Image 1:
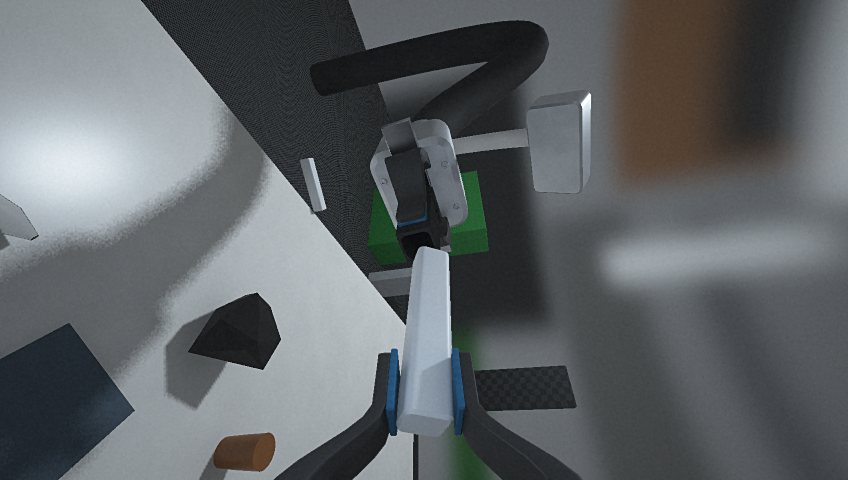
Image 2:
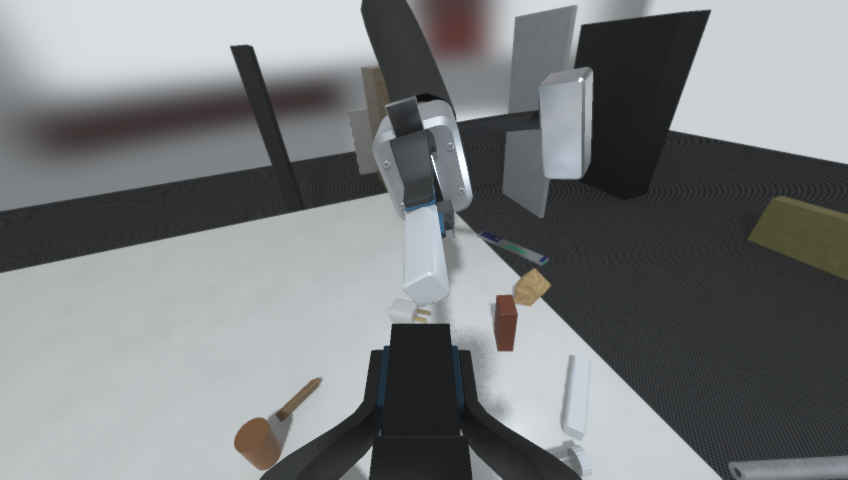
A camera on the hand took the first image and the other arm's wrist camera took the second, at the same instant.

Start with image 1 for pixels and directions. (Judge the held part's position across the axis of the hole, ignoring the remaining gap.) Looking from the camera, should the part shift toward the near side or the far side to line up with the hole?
Far side
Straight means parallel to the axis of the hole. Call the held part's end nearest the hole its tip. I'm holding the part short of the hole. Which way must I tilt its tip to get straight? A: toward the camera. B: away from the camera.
B
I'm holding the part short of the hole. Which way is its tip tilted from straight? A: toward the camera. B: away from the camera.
A
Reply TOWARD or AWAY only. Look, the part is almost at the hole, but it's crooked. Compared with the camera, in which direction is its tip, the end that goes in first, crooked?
TOWARD
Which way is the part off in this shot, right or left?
It's off to the right.
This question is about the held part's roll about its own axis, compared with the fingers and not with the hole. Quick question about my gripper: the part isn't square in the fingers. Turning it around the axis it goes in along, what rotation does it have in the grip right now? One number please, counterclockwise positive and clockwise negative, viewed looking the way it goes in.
-17°
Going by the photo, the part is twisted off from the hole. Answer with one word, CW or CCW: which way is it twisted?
CW
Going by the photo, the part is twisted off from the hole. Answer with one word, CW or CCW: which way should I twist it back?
CCW
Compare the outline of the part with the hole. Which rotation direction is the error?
Clockwise
